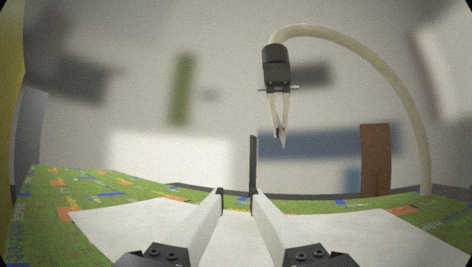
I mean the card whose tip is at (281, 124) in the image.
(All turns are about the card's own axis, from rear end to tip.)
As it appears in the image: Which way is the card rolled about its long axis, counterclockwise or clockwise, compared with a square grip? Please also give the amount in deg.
counterclockwise, 18°
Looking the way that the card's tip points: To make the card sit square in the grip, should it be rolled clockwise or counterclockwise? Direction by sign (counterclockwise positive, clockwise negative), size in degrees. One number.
18
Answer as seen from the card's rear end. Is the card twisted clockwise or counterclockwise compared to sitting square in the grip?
clockwise
